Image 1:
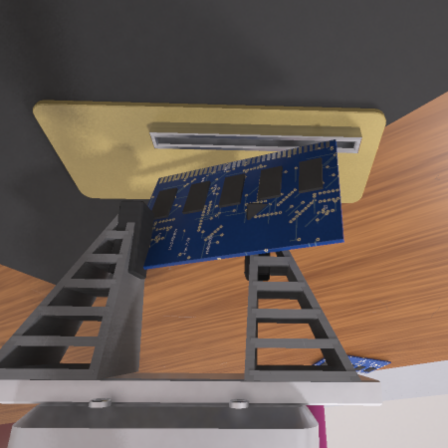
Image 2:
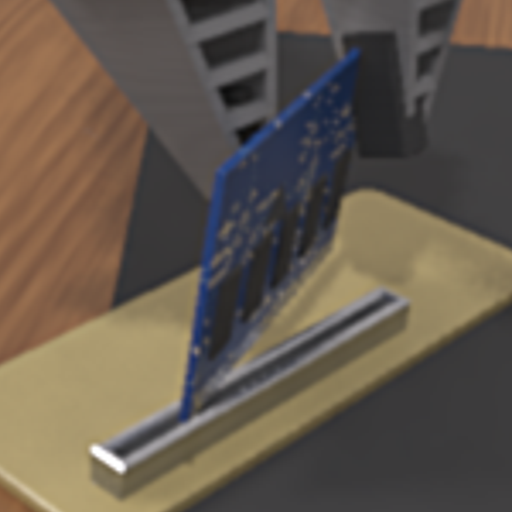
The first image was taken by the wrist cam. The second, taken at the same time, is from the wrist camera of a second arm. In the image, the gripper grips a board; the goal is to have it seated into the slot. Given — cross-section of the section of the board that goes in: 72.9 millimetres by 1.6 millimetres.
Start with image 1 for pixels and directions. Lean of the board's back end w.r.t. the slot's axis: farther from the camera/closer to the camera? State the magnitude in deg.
Closer, 1°

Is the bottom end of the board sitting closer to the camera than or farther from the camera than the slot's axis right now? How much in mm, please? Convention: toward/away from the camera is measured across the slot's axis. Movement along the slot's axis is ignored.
Farther, 6.3 mm

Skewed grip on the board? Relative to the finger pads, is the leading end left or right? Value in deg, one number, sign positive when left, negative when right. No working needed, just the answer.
-4

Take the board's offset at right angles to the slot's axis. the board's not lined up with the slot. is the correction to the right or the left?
to the right

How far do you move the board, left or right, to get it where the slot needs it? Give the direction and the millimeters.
5.3 mm right

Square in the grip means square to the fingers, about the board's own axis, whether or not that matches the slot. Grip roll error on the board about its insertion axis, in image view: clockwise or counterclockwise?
counterclockwise

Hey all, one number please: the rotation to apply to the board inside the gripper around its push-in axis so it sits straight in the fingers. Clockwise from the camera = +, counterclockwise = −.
19°

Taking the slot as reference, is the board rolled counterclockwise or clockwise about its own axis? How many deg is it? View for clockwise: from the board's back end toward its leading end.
Counterclockwise, 19°

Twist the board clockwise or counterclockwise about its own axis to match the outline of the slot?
Clockwise
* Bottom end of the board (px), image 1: [241, 161]
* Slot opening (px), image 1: [256, 143]
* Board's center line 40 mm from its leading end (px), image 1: [224, 243]
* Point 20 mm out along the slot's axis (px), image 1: [254, 181]
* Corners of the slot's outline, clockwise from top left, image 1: [156, 138], [355, 142], [353, 149], [158, 144]
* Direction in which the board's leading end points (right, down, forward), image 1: [0.06, -0.77, 0.64]
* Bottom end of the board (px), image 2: [263, 326]
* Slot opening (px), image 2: [264, 367]
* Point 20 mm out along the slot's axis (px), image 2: [275, 271]
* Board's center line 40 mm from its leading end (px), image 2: [300, 125]
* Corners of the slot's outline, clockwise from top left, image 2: [110, 447], [382, 293], [394, 299], [123, 456]
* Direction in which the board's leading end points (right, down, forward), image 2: [-0.10, 0.84, 0.53]
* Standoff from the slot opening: 3.3 mm
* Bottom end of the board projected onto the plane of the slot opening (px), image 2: [261, 341]
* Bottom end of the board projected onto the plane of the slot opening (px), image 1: [241, 155]
